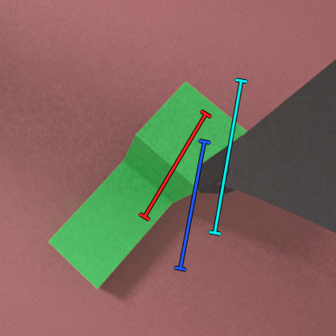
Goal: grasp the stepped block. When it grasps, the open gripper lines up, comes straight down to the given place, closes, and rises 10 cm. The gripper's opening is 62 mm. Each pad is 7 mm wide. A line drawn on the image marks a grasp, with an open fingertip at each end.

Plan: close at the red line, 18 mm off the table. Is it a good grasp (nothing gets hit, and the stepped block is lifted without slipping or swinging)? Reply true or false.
true
